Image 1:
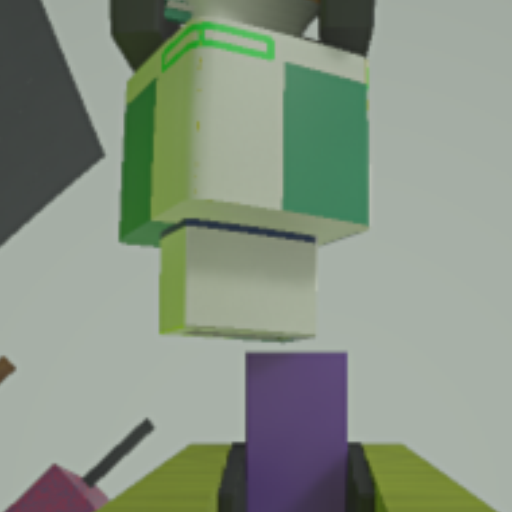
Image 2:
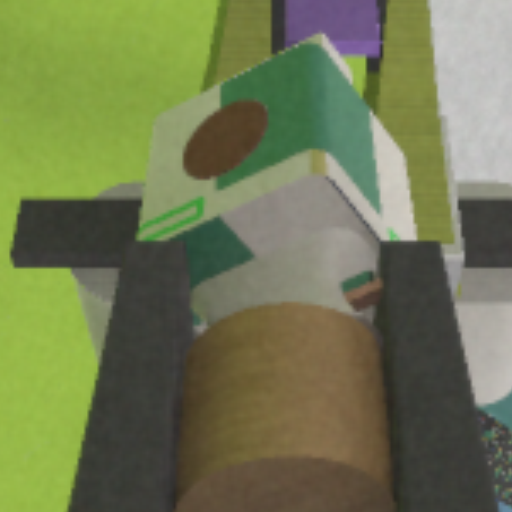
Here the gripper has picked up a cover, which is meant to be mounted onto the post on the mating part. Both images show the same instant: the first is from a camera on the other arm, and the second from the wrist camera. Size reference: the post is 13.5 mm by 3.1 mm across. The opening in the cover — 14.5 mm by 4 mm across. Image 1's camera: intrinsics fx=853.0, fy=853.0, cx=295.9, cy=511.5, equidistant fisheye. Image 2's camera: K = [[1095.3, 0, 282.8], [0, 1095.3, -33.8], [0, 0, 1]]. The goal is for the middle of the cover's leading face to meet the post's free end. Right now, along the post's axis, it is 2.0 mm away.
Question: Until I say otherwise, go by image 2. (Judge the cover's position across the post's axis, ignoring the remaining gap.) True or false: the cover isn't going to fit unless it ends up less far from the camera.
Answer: True
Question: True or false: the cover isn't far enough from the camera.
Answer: False
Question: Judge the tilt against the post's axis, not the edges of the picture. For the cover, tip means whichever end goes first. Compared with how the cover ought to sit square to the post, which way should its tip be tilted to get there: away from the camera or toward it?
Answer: Toward it
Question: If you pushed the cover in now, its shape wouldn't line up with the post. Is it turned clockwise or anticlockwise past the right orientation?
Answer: It's turned anticlockwise past it.
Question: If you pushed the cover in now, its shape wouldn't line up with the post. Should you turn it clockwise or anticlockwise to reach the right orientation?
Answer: Turn it clockwise.
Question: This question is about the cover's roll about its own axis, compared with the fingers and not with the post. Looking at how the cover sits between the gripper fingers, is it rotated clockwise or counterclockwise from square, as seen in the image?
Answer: Counterclockwise
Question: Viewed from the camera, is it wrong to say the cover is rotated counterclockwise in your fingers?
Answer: No
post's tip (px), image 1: (296,351)
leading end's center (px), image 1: (238,335)
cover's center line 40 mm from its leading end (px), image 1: (244,51)
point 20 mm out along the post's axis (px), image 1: (296,202)
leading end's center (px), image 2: (279,79)
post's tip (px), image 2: (332,48)
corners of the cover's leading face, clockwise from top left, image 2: (207,87), (322,30), (352,71), (240,126)
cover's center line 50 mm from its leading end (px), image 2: (282,379)
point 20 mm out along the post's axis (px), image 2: (337,156)
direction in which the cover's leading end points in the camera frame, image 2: [-0.01, -0.54, 0.84]
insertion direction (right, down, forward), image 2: [0.00, -0.63, 0.78]
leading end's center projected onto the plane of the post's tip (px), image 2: (279,69)
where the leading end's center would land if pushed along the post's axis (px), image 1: (238,351)
